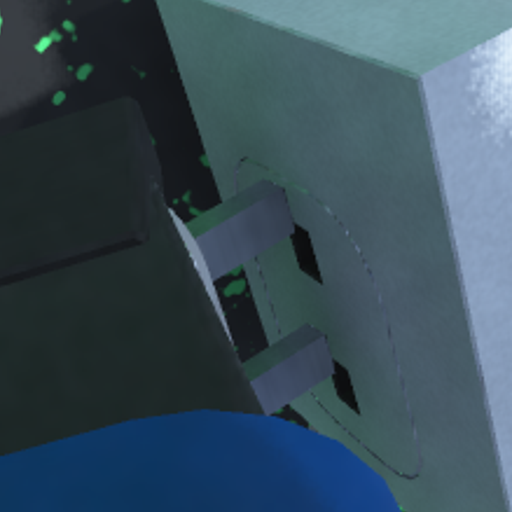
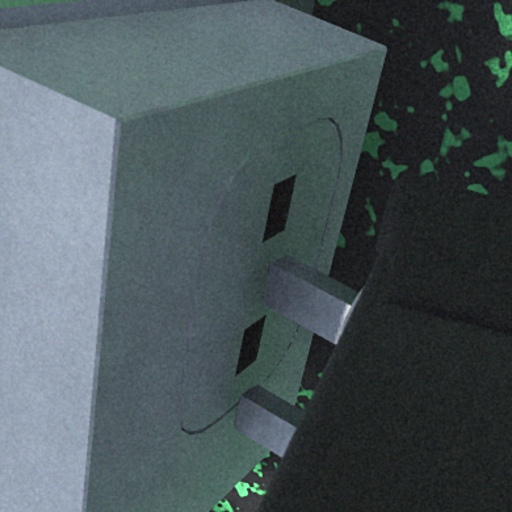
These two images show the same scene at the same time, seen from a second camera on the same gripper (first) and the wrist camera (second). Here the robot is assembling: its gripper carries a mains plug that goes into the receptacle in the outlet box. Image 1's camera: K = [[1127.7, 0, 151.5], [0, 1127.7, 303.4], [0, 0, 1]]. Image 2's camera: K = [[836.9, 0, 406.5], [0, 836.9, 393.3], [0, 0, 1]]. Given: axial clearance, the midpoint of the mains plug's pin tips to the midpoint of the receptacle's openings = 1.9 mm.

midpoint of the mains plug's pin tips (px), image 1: (303, 277)
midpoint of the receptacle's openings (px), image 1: (323, 320)
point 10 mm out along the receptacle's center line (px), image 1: (259, 356)
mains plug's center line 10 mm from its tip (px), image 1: (239, 317)
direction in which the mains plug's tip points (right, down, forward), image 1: [0.83, -0.49, 0.27]
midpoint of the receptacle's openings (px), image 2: (264, 280)
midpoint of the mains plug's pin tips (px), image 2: (256, 344)
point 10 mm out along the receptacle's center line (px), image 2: (327, 310)
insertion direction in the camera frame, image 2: [-0.88, -0.43, 0.17]
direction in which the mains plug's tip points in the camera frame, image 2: [-0.85, -0.47, 0.24]
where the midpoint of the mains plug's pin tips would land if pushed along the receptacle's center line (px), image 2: (245, 338)
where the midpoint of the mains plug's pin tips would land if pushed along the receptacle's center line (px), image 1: (316, 270)
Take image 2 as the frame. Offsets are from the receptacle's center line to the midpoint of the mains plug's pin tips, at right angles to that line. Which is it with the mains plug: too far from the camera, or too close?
Too far from the camera, 3.2 mm.
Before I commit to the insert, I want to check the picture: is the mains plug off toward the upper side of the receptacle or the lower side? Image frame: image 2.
It's off toward the lower side in the picture.
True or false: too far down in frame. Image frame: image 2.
True
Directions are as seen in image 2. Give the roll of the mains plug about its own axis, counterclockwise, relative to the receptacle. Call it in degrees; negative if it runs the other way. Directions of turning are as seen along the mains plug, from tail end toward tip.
0
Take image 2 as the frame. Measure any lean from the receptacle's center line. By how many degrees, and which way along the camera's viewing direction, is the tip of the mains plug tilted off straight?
4° away from the camera
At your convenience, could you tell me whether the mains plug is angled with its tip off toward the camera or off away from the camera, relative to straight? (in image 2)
Away
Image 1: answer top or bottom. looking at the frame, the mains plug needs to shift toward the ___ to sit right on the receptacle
bottom
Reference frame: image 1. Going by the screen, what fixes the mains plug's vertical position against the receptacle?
Bring it lower
